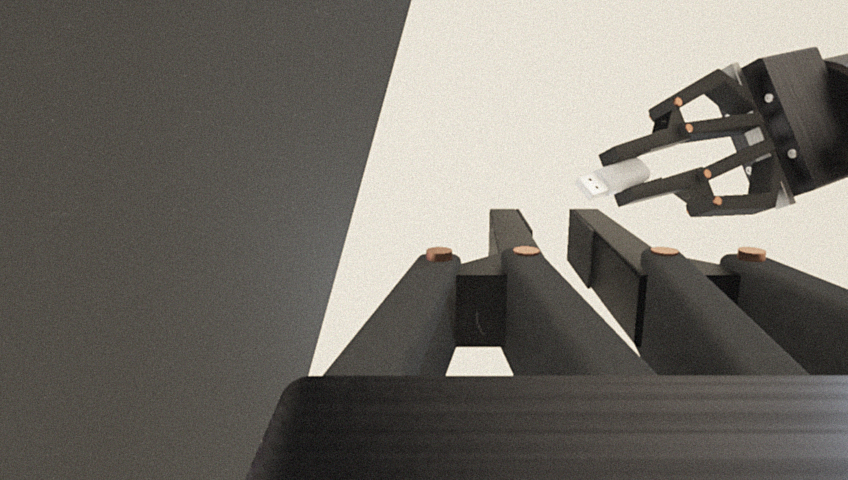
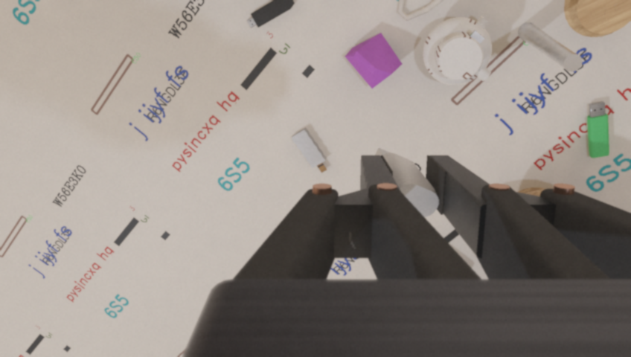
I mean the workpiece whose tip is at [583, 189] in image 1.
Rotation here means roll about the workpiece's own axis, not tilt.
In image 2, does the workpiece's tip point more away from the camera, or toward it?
Away

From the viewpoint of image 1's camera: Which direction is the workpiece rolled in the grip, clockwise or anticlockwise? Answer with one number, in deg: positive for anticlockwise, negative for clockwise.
24
